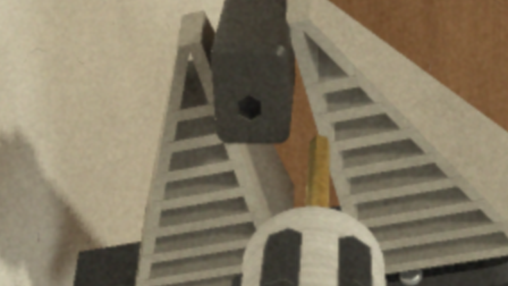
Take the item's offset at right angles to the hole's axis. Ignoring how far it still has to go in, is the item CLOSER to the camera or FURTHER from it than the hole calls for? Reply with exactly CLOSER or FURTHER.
FURTHER

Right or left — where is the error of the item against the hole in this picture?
Right

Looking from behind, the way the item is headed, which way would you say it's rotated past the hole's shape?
Counterclockwise.

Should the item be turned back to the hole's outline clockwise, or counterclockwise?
clockwise

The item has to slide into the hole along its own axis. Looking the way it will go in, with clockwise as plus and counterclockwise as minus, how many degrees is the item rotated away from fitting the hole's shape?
-15°
